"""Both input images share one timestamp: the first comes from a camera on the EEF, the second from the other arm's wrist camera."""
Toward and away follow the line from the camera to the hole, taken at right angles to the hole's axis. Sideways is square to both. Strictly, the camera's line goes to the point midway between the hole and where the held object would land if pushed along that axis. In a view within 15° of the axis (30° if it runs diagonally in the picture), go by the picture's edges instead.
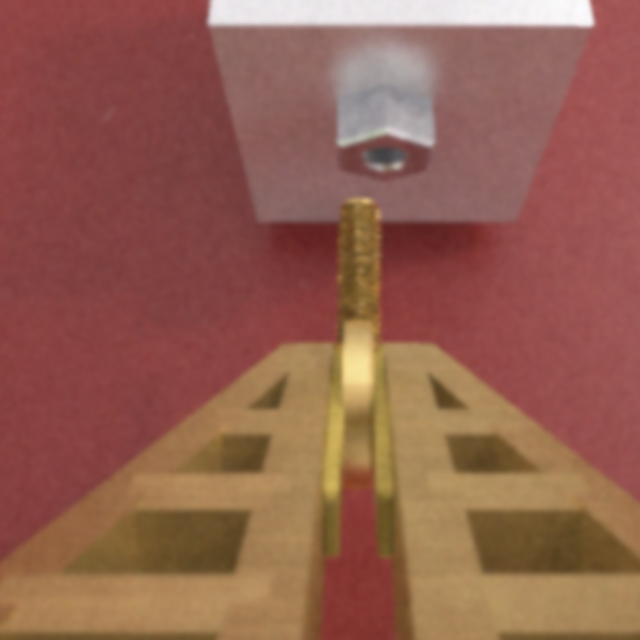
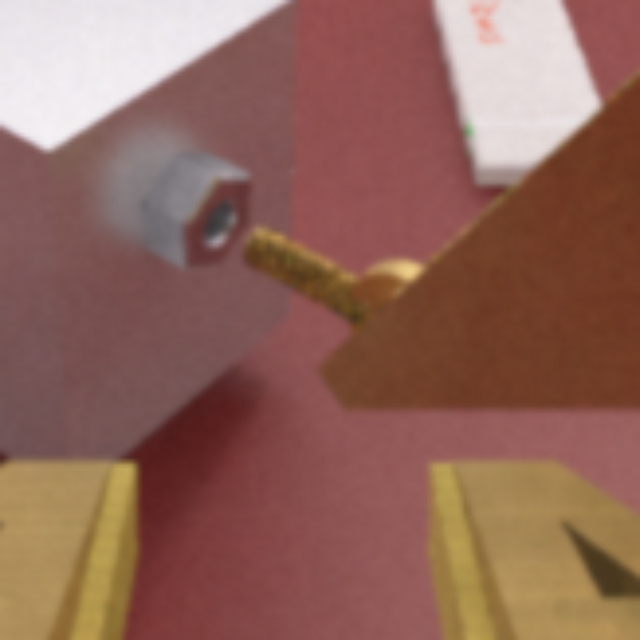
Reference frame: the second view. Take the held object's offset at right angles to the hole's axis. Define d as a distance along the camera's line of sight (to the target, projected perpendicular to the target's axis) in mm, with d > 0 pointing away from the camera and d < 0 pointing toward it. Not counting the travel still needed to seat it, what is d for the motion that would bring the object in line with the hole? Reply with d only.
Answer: 3.5
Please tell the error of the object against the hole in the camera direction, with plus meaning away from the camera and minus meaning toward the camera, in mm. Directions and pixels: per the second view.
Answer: -3.5 mm
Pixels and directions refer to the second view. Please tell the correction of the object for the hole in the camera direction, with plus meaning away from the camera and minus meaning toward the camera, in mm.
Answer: +3.5 mm
